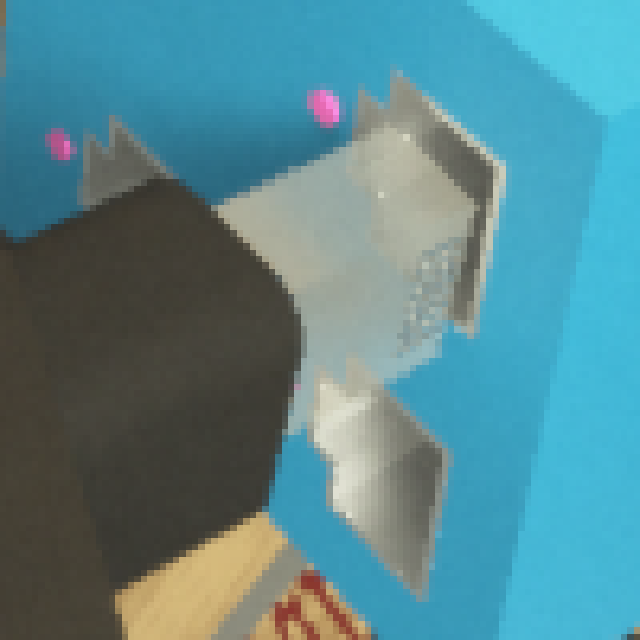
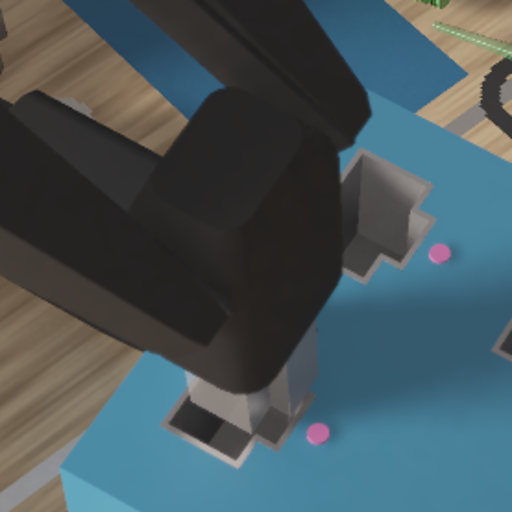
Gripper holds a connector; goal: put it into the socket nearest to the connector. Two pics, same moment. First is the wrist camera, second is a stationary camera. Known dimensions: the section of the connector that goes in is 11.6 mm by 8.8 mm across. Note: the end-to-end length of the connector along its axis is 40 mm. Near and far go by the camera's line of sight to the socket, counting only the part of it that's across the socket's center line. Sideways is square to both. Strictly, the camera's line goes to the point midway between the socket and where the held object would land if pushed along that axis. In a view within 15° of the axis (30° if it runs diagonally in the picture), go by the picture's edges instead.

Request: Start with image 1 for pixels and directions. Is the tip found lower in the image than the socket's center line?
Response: Yes

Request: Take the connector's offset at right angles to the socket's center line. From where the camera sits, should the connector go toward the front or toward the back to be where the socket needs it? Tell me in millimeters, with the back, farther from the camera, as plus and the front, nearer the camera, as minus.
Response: -2.3 mm

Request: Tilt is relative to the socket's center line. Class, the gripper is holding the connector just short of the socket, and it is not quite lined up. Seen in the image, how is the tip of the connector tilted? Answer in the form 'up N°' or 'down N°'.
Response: down 3°
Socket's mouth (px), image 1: x=434, y=204
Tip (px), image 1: x=417, y=238
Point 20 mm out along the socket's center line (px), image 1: x=154, y=367
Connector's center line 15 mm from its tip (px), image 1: x=213, y=341
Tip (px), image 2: x=254, y=369
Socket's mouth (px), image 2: x=238, y=391
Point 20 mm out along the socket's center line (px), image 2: x=234, y=283
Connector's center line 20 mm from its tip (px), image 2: x=242, y=274
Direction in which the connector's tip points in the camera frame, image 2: [-0.06, 0.42, 0.91]
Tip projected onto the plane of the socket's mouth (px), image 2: x=254, y=372
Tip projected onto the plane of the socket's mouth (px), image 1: x=425, y=233

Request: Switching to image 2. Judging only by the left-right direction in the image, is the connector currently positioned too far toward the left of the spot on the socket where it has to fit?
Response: No

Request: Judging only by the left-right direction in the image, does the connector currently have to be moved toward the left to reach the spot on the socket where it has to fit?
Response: Yes
